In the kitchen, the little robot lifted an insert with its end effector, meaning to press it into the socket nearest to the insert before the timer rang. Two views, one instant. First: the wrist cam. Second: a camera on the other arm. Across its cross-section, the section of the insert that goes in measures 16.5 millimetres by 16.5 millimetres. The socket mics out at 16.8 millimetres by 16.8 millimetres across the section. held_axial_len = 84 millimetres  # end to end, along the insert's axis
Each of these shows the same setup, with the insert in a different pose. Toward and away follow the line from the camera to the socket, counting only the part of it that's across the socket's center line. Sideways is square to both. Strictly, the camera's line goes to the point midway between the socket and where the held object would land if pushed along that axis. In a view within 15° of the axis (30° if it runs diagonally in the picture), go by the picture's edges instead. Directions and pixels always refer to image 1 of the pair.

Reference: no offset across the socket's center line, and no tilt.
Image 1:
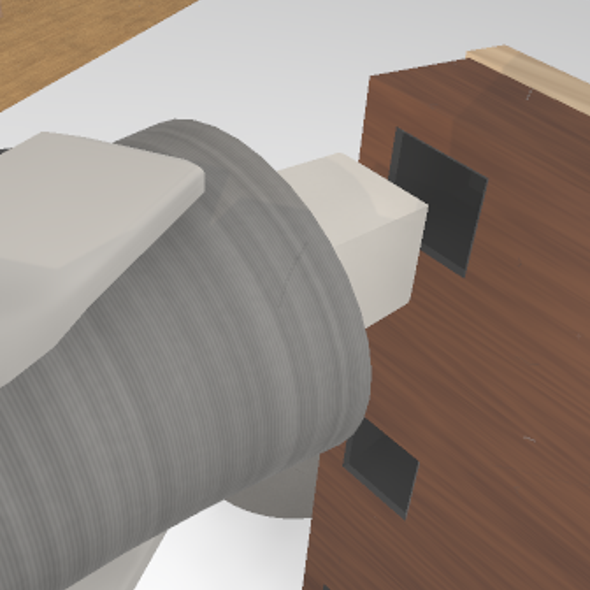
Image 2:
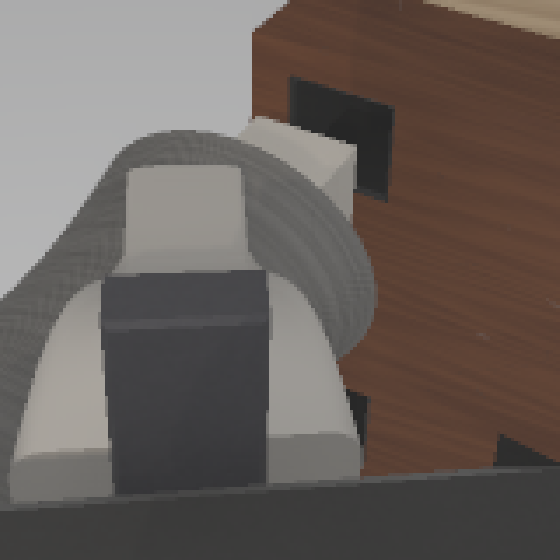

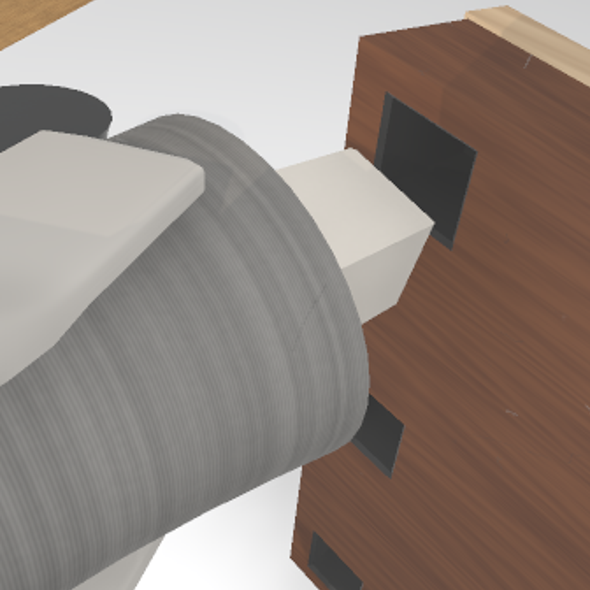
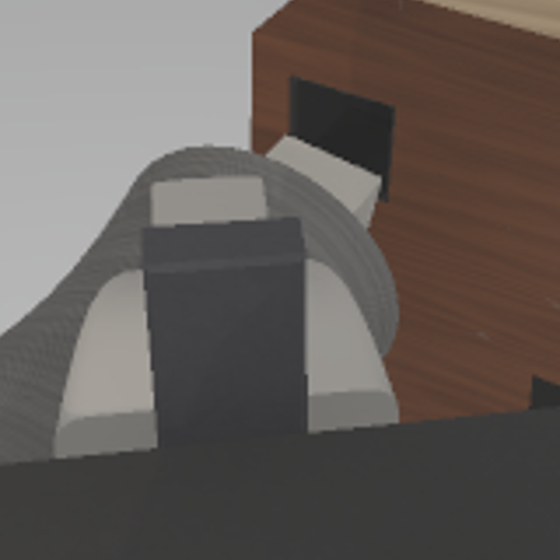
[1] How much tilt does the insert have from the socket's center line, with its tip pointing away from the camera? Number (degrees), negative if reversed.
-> 3
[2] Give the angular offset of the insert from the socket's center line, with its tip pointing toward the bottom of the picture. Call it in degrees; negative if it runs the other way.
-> 1
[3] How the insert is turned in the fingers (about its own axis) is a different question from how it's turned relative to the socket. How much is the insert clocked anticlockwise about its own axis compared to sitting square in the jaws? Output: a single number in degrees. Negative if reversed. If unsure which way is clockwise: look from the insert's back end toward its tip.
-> -13
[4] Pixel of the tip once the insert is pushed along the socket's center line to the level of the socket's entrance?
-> [425, 204]
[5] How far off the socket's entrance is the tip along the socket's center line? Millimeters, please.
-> 9.4 mm

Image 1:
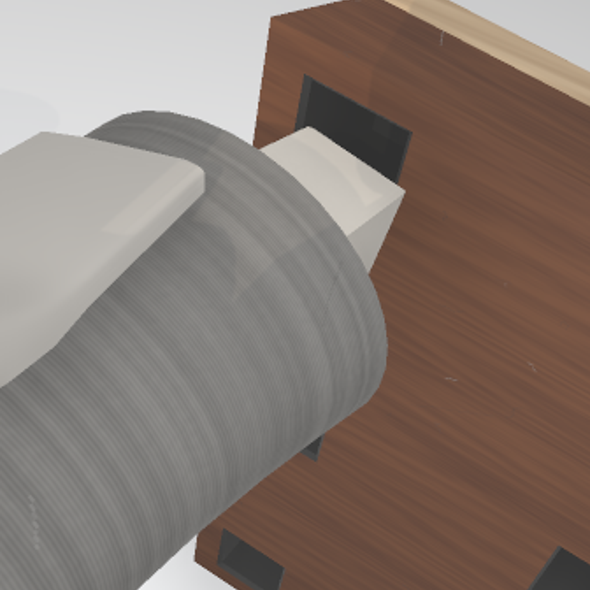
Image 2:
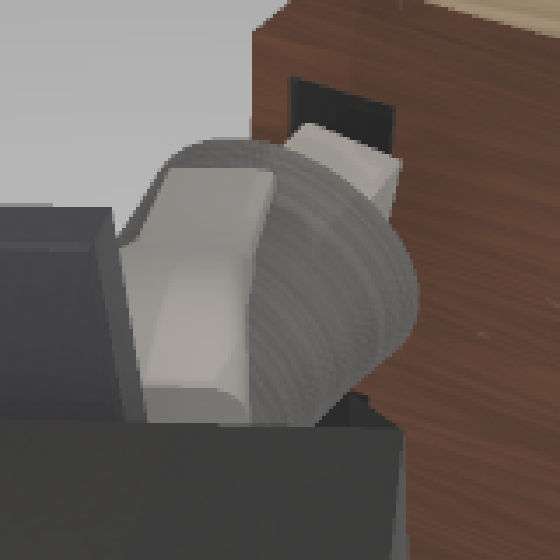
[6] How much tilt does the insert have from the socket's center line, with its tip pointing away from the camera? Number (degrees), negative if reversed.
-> 0
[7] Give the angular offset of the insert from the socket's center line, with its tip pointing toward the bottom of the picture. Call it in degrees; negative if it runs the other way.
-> 0
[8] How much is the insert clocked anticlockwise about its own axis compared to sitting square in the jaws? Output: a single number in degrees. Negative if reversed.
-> -13
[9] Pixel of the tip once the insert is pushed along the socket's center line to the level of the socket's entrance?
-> [362, 187]
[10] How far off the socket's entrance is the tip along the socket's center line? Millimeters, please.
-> 4.9 mm
